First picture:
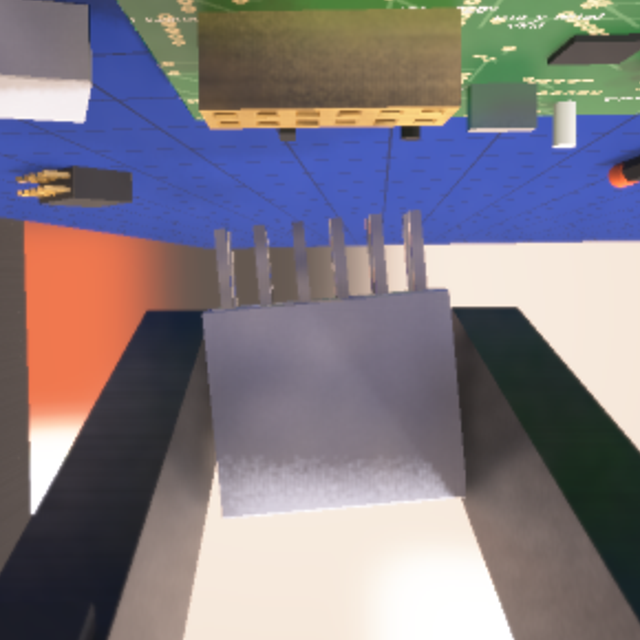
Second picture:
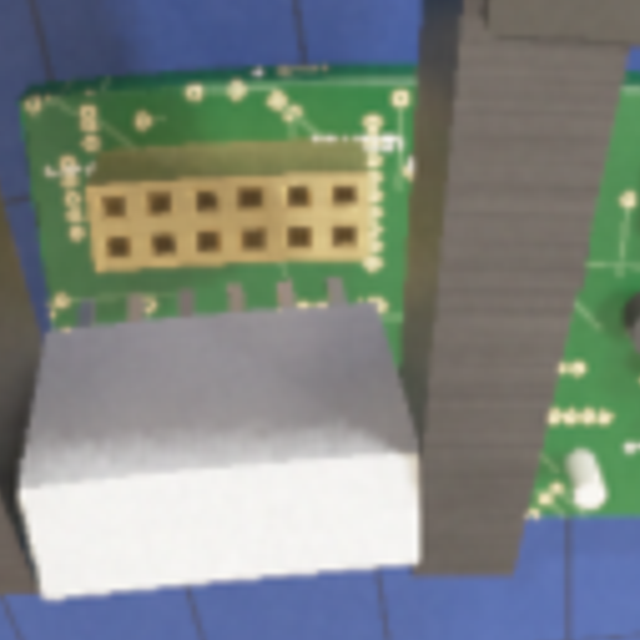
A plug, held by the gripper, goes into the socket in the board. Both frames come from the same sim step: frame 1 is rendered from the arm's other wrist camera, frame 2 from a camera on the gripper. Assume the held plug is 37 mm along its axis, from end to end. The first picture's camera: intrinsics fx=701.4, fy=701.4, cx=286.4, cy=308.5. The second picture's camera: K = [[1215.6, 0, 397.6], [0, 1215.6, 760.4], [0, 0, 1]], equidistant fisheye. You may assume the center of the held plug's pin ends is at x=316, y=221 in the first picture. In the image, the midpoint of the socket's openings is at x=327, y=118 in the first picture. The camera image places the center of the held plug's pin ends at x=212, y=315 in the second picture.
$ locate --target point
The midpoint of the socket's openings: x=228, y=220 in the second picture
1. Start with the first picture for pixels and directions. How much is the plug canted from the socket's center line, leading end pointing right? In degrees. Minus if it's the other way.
-5

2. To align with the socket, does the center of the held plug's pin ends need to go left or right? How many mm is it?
right, 1.6 mm

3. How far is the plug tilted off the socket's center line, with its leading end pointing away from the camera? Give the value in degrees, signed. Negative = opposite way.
1

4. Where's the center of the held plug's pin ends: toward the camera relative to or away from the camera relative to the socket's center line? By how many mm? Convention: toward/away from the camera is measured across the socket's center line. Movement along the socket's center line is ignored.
away, 5.2 mm

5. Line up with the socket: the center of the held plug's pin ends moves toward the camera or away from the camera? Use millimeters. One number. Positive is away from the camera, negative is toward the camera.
-5.2

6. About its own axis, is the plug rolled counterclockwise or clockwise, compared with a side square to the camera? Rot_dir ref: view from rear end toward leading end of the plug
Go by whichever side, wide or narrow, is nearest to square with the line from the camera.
clockwise
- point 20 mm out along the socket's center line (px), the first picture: x=328, y=277
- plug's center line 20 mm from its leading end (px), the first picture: x=330, y=369
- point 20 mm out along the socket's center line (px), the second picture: x=218, y=303
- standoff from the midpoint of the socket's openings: 12.6 mm
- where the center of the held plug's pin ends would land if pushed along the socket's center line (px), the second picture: x=219, y=263
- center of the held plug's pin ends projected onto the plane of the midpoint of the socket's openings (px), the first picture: x=315, y=127
